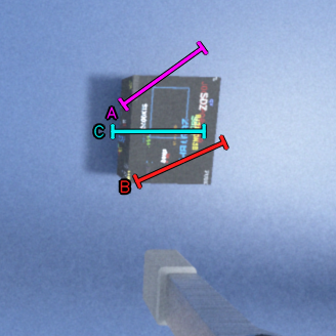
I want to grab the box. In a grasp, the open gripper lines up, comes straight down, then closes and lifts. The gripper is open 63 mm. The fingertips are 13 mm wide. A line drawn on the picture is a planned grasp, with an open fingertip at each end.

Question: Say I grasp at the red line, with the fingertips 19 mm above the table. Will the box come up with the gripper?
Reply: No.
